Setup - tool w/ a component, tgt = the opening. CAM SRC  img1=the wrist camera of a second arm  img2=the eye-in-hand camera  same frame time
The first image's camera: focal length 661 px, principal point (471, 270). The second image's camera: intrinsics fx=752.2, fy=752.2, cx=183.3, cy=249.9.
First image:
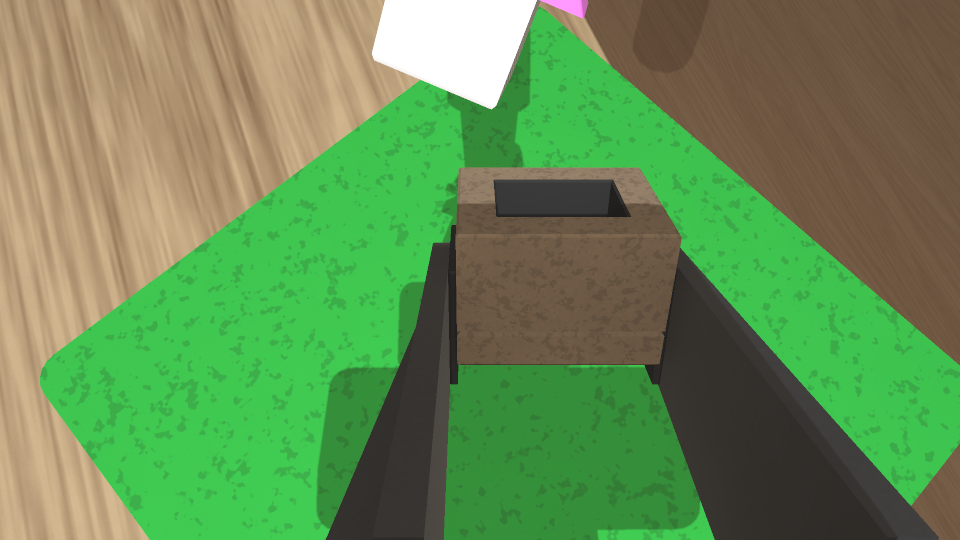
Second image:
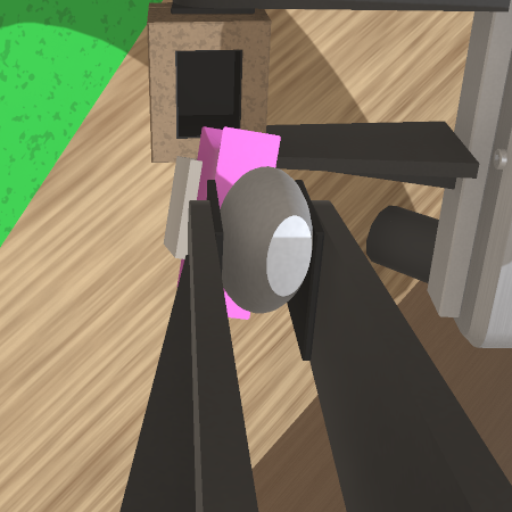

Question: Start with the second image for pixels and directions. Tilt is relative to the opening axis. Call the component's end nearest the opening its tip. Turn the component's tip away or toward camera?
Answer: toward
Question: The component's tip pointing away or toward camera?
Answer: away
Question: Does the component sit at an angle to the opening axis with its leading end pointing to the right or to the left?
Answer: left
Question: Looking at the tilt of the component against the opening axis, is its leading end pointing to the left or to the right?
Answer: left
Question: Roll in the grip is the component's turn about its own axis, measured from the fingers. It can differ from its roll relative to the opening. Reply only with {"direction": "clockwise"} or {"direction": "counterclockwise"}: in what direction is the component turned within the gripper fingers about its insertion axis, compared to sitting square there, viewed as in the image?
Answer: {"direction": "clockwise"}
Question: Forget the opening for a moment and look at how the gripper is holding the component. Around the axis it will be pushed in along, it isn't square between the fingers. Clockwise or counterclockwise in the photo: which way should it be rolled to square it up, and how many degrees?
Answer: counterclockwise, 9 degrees
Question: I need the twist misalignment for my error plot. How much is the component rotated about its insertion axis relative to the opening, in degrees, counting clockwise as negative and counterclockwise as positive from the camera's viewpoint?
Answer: -11°
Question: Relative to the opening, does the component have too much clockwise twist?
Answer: Yes.
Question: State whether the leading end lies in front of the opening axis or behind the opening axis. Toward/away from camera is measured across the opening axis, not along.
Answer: behind
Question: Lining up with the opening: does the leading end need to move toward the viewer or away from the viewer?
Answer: toward
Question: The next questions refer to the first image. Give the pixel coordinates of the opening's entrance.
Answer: (558, 197)
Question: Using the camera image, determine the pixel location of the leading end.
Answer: (443, 71)
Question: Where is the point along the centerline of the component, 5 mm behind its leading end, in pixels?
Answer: (453, 39)
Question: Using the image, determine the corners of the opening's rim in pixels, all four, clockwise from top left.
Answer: (495, 180), (611, 180), (628, 215), (498, 215)
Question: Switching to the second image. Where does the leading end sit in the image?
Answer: (200, 204)
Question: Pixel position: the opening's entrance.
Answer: (208, 95)
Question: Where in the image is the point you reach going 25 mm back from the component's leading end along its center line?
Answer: (224, 218)
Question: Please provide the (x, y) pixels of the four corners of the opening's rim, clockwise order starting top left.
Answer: (177, 52), (241, 51), (238, 136), (178, 137)
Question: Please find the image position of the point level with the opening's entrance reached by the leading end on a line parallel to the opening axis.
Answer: (196, 169)
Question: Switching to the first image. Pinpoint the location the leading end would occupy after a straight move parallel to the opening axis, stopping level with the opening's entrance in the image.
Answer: (446, 190)
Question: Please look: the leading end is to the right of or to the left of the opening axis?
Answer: left
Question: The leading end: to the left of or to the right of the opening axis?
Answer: left
